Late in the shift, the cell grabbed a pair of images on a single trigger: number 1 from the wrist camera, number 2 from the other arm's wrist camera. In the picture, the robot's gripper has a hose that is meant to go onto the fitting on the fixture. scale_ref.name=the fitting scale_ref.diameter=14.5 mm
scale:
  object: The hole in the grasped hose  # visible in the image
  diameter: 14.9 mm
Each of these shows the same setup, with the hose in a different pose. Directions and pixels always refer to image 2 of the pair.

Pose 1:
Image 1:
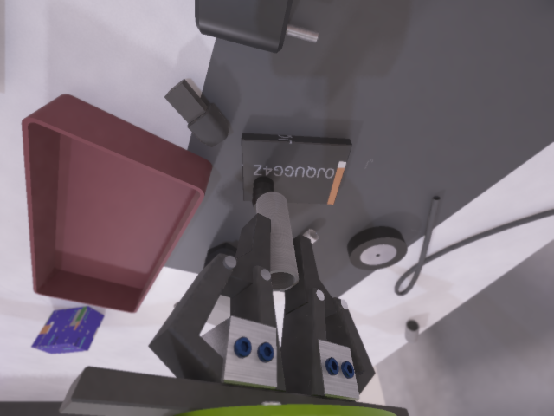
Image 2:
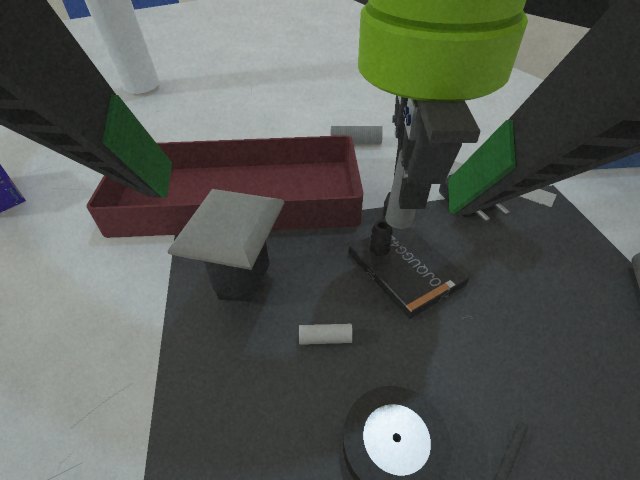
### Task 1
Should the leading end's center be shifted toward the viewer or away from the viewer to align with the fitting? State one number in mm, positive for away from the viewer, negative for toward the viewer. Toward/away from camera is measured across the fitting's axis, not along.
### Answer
-2.6

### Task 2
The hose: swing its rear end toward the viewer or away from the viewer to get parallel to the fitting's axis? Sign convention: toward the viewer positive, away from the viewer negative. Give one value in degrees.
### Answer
-1.6
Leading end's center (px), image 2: (398, 219)
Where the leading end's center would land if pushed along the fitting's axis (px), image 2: (397, 224)
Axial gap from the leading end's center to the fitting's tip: 4.9 mm

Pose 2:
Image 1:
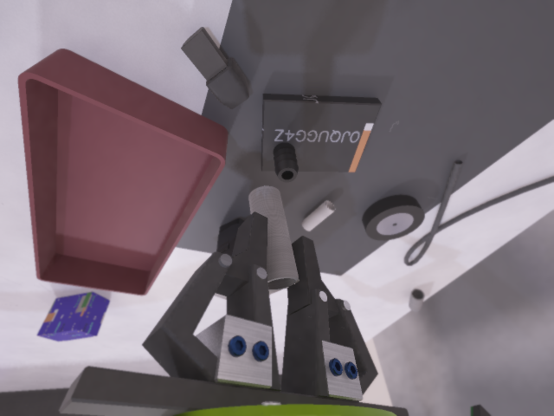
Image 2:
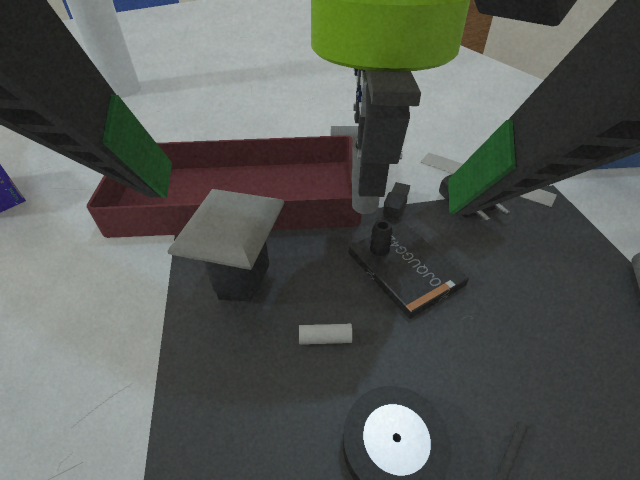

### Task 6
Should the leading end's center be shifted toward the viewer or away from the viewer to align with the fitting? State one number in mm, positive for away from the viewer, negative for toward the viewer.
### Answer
-6.7

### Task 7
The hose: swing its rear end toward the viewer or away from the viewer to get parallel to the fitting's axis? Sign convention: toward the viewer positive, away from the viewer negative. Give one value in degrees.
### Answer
-9.1
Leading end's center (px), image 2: (365, 204)
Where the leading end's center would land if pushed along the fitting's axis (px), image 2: (364, 216)
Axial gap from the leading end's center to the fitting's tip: 11.5 mm

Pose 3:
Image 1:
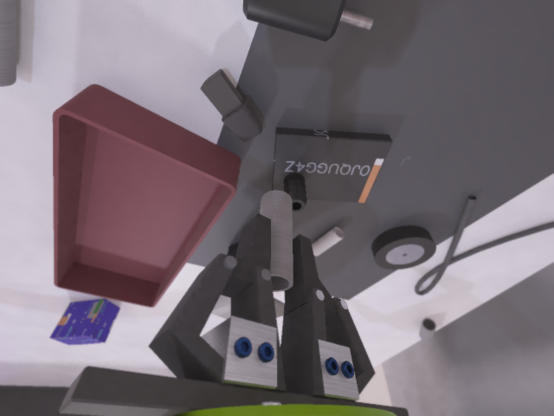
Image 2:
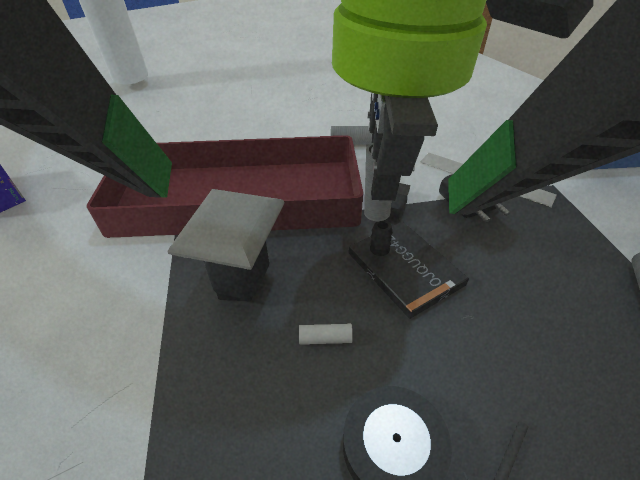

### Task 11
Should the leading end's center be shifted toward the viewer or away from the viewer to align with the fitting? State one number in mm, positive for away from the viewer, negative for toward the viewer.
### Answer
-11.6
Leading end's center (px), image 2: (377, 212)
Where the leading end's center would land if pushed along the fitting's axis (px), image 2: (377, 213)
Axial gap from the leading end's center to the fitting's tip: 0.5 mm

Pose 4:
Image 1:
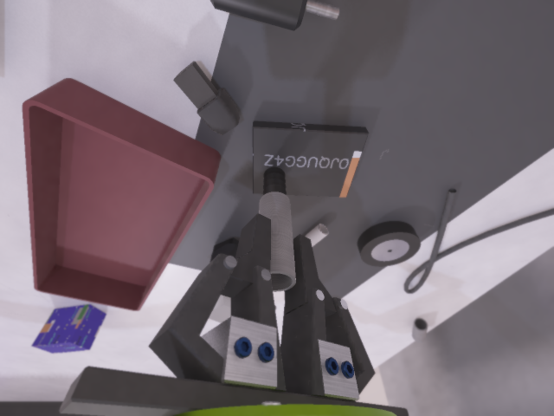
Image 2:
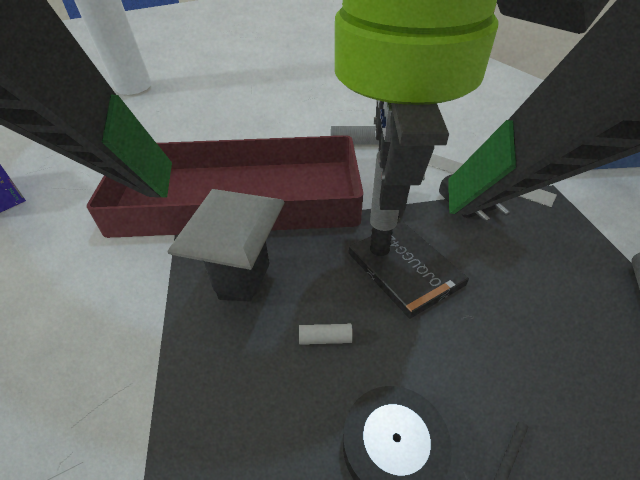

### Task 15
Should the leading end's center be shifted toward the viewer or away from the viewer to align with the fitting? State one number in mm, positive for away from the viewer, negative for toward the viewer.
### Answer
0.0

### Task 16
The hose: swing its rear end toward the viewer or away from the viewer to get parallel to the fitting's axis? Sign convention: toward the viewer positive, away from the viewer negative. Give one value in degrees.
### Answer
0.0
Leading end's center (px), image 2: (383, 221)
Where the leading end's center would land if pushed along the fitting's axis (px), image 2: (382, 225)
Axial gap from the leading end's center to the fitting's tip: 3.2 mm
